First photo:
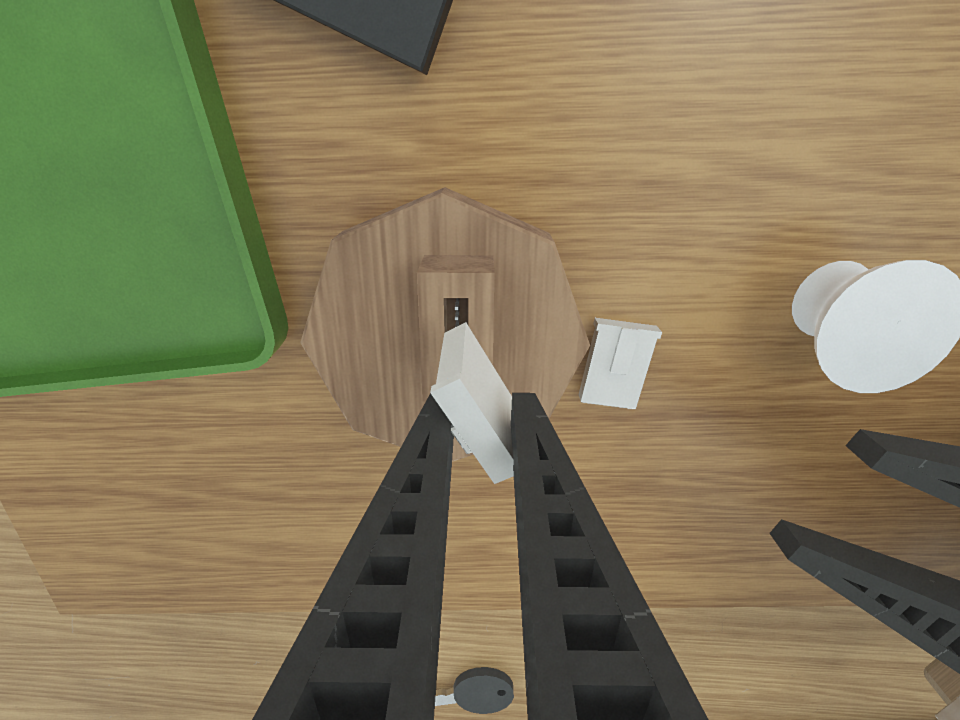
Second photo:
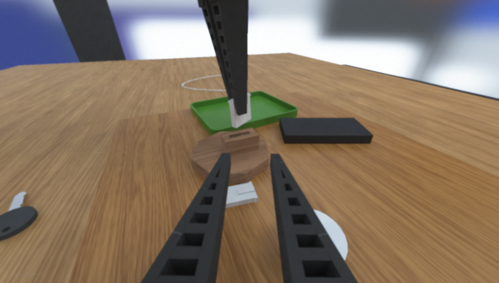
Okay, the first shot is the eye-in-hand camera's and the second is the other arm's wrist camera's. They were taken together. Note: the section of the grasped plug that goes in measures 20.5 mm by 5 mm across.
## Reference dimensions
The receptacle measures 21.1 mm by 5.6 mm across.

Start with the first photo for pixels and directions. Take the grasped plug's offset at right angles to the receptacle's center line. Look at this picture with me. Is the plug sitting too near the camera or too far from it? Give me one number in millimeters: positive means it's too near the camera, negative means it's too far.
+1 mm
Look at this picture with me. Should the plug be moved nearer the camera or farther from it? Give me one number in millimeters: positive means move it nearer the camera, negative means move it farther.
-1 mm
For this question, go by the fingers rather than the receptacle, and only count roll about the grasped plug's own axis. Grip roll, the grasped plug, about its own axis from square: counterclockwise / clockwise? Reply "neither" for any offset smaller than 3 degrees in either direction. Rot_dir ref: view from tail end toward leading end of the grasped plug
counterclockwise
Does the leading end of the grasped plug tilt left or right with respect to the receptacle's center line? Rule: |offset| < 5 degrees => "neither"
neither
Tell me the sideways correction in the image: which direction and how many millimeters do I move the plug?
Left, 6 mm
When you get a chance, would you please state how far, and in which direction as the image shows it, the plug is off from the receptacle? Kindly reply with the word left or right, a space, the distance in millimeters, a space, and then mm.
right 6 mm
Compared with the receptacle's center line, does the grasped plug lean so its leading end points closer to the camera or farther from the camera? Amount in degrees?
3 degrees closer
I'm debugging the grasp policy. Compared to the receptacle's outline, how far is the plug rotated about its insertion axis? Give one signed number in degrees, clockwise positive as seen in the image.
-29°
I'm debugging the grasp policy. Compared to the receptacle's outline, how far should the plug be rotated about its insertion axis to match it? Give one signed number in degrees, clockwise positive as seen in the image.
29°
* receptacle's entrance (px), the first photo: (456, 340)
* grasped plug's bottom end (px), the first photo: (479, 366)
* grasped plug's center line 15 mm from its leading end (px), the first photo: (478, 405)
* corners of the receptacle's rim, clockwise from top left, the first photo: (443, 297), (468, 298), (468, 380), (445, 380)
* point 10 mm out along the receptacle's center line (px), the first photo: (454, 358)
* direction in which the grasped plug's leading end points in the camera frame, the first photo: [0.01, -0.48, 0.88]
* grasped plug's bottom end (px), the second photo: (242, 122)
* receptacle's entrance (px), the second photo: (239, 134)
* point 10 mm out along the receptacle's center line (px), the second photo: (239, 125)
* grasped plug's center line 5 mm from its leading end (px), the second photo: (241, 117)
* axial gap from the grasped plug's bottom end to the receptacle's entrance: 15 mm
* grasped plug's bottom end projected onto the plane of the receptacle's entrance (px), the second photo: (242, 137)
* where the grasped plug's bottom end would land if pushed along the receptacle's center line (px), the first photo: (480, 339)
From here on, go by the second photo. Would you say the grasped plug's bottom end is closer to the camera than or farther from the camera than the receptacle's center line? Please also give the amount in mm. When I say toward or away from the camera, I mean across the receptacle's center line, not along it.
5 mm closer
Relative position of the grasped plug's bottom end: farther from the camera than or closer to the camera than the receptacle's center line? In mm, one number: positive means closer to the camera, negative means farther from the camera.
5
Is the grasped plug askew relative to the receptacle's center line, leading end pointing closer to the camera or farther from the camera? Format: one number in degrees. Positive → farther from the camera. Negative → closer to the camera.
1
